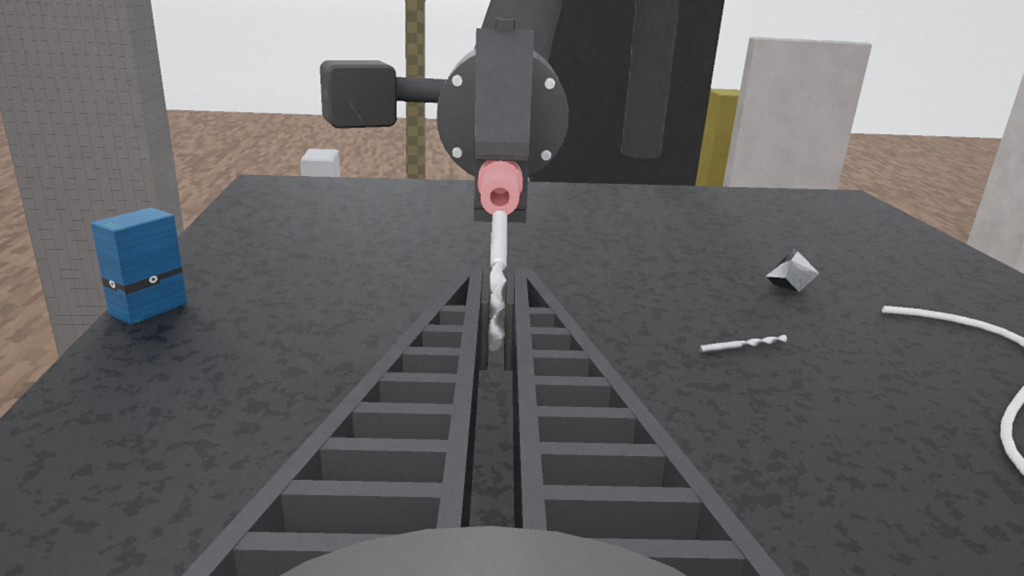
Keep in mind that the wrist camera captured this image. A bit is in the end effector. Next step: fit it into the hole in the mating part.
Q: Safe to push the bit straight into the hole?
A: Not yet. Tilt the bit's rear end 12° closer to the camera, pivoting on its leading end. Shift the bit 2 mm closer to the camera. Then push it straight in.
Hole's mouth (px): (499, 197)
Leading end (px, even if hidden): (499, 216)
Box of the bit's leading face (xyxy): [494, 211, 505, 221]
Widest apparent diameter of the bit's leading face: 12 px
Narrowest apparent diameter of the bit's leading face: 10 px
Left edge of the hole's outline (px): (490, 197)
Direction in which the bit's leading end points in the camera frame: [0.00, -0.59, 0.81]
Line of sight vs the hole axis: 17°
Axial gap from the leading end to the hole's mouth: 11 mm
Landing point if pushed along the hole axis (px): (500, 204)
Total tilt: 12°
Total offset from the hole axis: 2 mm
